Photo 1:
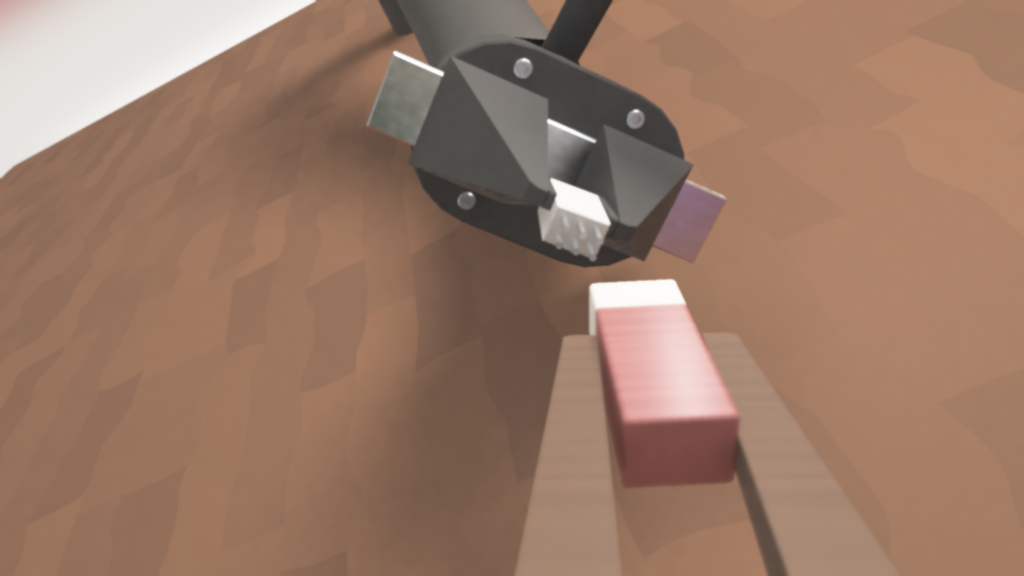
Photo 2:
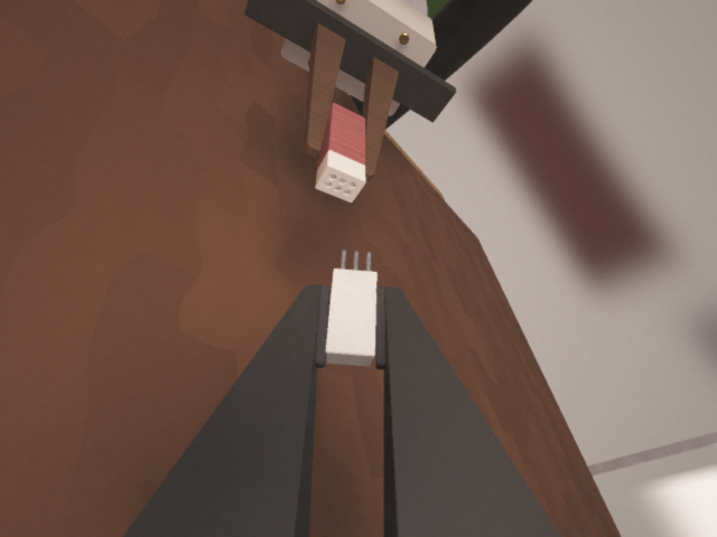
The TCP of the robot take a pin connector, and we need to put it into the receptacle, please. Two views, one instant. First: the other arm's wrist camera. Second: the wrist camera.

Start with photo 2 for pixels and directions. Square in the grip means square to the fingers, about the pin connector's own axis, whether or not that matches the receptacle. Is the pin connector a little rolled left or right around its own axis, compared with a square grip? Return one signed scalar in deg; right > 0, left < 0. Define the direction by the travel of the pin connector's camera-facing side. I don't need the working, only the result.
2.9
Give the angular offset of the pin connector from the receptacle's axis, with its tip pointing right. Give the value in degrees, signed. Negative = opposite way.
2.2
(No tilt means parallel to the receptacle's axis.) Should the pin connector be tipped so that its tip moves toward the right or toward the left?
Its tip should move toward the left.
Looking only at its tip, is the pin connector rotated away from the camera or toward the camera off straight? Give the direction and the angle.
Toward the camera, 4.3°
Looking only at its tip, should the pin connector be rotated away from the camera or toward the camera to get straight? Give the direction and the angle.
Away from the camera, 4.3°
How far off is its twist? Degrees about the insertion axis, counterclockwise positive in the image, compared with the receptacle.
+23.6
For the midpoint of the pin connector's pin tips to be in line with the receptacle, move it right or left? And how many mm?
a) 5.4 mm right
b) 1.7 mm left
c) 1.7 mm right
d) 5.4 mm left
d
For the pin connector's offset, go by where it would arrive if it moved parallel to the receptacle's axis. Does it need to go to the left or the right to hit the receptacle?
left
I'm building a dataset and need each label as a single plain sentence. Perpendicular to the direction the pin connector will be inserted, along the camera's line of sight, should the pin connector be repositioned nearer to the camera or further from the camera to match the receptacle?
It should be repositioned nearer to the camera.
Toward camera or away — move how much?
2.1 mm toward the camera.
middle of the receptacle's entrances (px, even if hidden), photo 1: (631, 310)
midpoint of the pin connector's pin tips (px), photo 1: (579, 243)
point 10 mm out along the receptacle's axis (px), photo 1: (623, 283)
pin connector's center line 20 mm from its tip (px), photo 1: (571, 215)
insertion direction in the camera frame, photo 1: [0.02, 0.44, -0.90]
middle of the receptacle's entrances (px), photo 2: (340, 185)
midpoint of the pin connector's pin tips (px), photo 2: (355, 256)
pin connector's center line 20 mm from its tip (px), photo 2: (351, 319)
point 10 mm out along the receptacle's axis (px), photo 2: (339, 206)
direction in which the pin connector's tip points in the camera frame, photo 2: [0.05, -0.84, 0.55]
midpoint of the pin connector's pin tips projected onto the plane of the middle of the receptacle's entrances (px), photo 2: (356, 190)
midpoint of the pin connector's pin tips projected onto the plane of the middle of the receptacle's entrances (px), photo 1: (596, 309)
